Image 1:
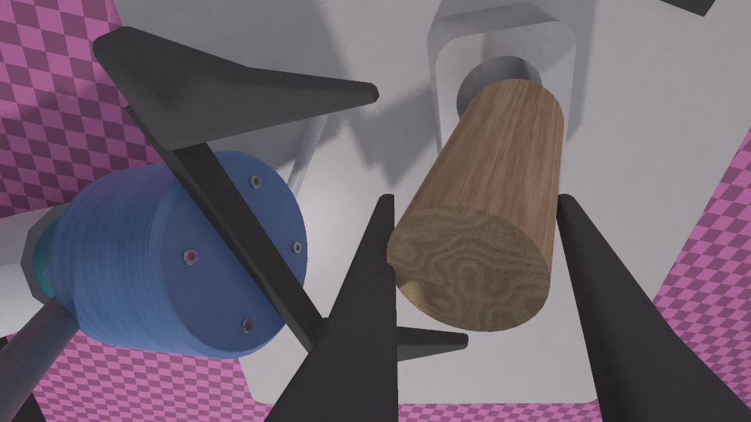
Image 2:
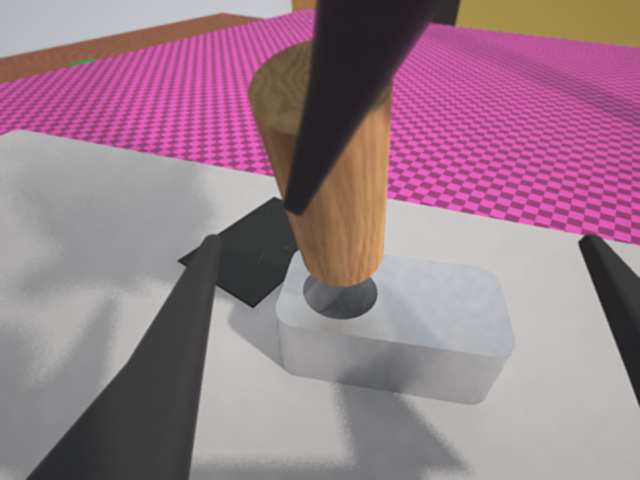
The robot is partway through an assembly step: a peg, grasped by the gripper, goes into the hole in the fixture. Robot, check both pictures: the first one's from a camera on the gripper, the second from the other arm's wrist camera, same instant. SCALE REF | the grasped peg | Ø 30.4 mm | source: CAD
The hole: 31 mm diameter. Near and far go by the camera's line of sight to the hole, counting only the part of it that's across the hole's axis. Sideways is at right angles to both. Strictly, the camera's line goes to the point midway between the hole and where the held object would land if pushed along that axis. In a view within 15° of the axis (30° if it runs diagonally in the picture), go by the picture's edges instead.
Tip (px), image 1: x=511, y=126
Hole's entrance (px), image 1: x=499, y=99
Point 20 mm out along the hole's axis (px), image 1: x=513, y=122
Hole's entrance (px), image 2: x=340, y=290
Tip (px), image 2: x=342, y=249
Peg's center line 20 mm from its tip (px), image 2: x=338, y=219
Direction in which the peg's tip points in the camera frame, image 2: [0.13, 0.48, 0.87]
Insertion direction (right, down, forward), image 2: [-0.01, 0.76, 0.65]
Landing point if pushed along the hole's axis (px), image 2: x=339, y=292
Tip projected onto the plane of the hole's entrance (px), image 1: x=495, y=99
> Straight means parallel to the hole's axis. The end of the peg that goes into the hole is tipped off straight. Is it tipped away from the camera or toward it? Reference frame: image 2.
away
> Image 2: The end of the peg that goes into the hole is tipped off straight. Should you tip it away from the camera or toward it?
toward
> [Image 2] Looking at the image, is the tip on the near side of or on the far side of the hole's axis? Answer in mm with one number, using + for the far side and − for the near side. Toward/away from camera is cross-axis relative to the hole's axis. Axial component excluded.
-1.3
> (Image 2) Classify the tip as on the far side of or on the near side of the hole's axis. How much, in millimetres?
1.3 mm to the near side
